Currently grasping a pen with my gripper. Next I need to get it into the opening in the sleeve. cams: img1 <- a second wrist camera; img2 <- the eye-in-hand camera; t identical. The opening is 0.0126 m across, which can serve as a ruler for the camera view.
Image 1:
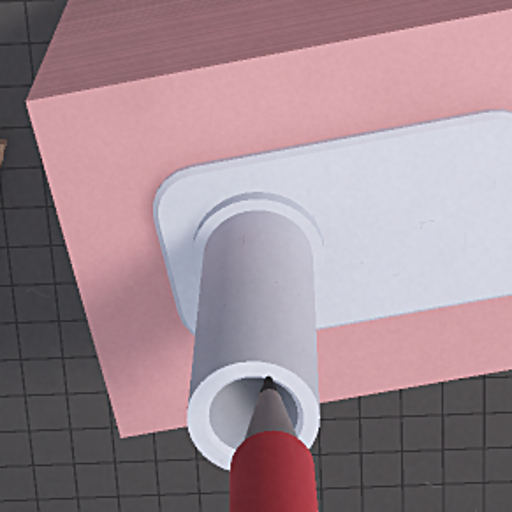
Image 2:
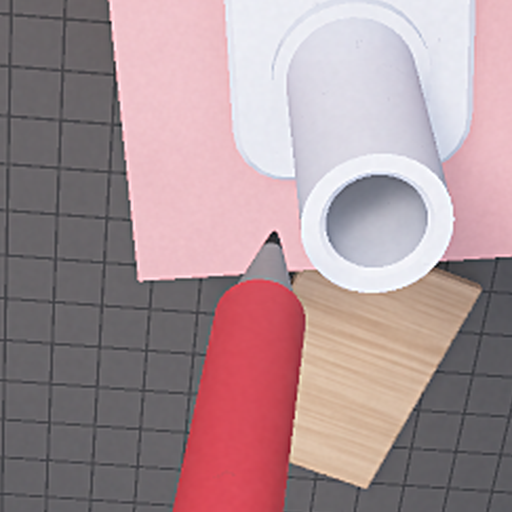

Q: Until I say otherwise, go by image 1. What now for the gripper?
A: Swing the pen's rear end 6.4° away from the camera, pivoting on its leading end. Move the pen 1.9 mm left and 13.5 mm away from the camera. Then slide it straight in.
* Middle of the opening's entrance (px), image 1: (253, 418)
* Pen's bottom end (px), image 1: (268, 379)
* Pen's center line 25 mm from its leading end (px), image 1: (272, 485)
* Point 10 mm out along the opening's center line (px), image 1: (252, 464)
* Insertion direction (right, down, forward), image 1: [-0.01, -0.32, 0.95]
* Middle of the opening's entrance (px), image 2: (377, 225)
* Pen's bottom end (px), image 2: (274, 234)
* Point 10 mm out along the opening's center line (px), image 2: (384, 264)
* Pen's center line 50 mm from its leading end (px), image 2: (236, 463)
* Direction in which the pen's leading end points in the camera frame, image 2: [0.11, -0.58, 0.80]
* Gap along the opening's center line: 10.3 mm
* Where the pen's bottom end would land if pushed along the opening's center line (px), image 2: (271, 195)
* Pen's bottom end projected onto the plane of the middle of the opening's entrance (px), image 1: (269, 335)

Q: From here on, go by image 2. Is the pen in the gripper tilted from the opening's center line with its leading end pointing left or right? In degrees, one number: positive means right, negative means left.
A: 5.7

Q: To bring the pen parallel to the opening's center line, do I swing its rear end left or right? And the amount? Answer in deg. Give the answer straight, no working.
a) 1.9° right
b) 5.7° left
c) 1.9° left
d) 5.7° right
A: d

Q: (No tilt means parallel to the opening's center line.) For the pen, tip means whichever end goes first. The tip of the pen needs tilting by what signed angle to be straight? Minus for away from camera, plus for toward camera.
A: +3.3°

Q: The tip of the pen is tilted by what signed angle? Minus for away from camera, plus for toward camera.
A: -3.3°
